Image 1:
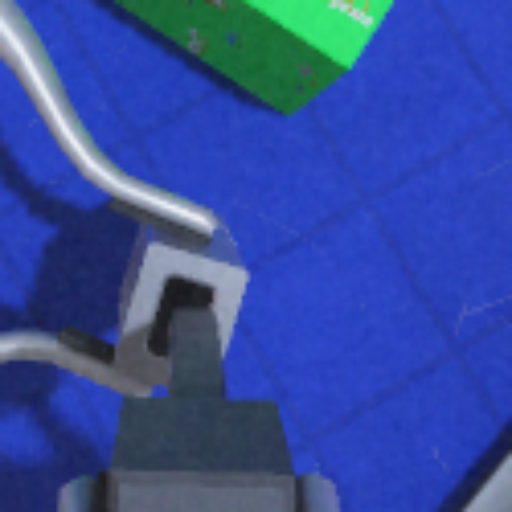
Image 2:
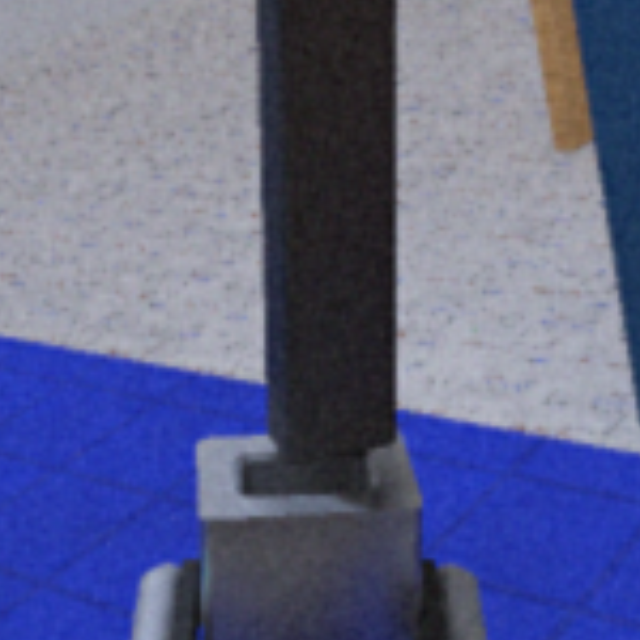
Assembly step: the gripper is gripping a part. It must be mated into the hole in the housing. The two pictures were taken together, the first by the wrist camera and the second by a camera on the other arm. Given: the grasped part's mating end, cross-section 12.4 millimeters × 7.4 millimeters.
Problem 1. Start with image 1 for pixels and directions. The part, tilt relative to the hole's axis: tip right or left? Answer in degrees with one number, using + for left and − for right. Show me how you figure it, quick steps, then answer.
Tip at (193, 347)
50 mm back along its center line: (196, 433)
If it were straight, that would be at (206, 438)
The difference has a component of 10.3 px left
At about 7.98 px/mm, that's 10.3 / 7.98 = 1.3 mm
Its back end leans asin(1.3 / 50) = 1° that way, so its tip points right
Answer: -1
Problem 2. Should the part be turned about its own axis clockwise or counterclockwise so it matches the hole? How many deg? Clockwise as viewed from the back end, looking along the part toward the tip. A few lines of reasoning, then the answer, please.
Across its tip, its midline runs from (175, 346) to (212, 347)
Matched to the hole, that would run from (176, 341) to (211, 352)
So it's rolled about 16° counterclockwise
Answer: Clockwise, 16°
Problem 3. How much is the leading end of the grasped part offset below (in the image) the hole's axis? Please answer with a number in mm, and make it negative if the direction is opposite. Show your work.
Tip at (193, 347), hole at (180, 321)
Gap along the axis ≈ 1.5 mm
Pushed straight in, it lands at (193, 344)
Its miss has a component of 23.8 px toward the bottom of the picture
Scale that way ≈ 6.16 px/mm
Offset = 23.8 / 6.16 = 3.9 mm
Answer: 3.9
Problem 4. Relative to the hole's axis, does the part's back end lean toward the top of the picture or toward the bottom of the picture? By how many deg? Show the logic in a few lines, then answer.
Tip at (193, 347)
50 mm back along its center line: (196, 433)
If it were straight, that would be at (206, 438)
The difference has a component of 4.9 px toward the top of the picture
At about 8.02 px/mm, that's 4.9 / 8.02 = 0.6 mm
Its back end leans asin(0.6 / 50) = 1° that way, so its tip points toward the bottom of the picture
Answer: Up, 1°
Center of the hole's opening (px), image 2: (305, 471)
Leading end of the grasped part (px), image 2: (332, 442)
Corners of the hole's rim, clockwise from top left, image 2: (239, 456), (364, 449), (374, 487), (242, 494)
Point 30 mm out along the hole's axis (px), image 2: (300, 188)
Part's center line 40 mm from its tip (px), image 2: (326, 69)
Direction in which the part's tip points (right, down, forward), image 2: [0.02, 0.98, 0.21]
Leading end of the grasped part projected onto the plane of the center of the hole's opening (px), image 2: (332, 455)
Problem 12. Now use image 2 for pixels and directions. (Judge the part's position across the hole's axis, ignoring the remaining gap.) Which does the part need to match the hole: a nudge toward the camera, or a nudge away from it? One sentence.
It needs a nudge toward the camera.
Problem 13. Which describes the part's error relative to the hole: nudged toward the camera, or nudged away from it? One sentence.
It's nudged away from the camera.
